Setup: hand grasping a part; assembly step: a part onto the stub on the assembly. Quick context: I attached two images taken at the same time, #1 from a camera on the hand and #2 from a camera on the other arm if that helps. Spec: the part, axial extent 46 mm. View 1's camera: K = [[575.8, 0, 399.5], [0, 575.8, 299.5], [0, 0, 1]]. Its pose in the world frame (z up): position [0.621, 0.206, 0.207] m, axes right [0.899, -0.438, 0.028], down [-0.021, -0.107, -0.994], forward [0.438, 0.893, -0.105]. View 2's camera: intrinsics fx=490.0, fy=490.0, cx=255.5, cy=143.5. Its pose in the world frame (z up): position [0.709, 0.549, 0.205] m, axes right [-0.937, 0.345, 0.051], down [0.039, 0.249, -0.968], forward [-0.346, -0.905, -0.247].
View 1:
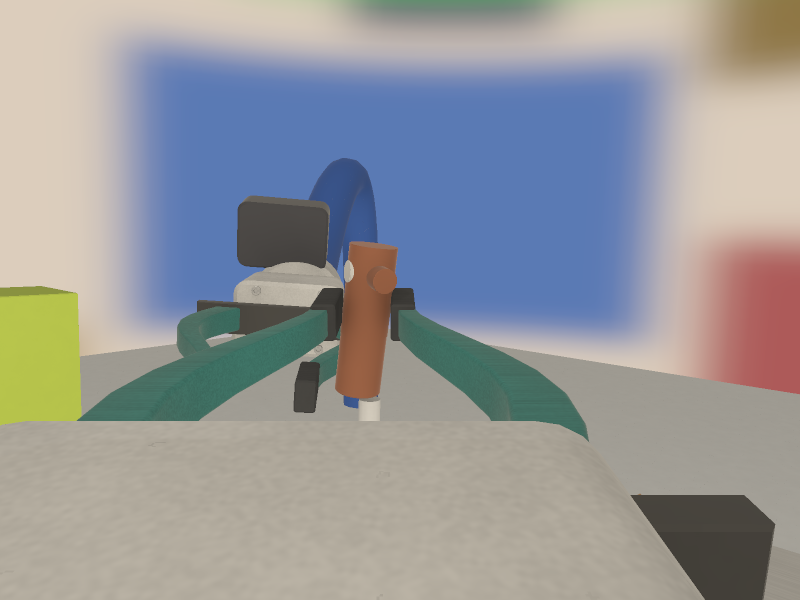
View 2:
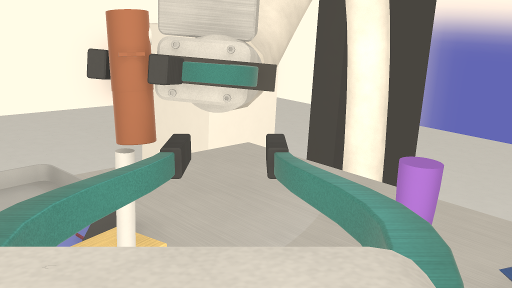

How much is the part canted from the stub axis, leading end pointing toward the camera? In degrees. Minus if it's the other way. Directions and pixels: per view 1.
-6
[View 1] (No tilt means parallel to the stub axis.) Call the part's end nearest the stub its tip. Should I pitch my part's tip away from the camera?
No.
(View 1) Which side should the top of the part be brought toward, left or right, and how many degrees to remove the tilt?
Left, 5°
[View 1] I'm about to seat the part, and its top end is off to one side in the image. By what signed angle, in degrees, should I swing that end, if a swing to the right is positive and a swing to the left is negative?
-5°
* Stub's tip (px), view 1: [369, 398]
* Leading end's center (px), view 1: [357, 390]
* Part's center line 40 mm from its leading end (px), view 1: [371, 265]
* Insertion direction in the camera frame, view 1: [-0.03, 0.99, 0.11]
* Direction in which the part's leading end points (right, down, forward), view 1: [-0.12, 0.97, 0.20]
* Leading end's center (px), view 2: [136, 142]
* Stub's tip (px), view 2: [124, 150]
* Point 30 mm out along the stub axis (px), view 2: [123, 67]
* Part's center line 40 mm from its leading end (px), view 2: [128, 30]
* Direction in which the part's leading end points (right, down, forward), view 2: [0.03, 0.99, 0.15]
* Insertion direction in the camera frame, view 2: [-0.05, 0.97, 0.25]
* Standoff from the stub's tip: 0.31 cm
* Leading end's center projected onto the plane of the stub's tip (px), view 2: [136, 150]
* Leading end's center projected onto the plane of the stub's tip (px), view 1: [357, 399]
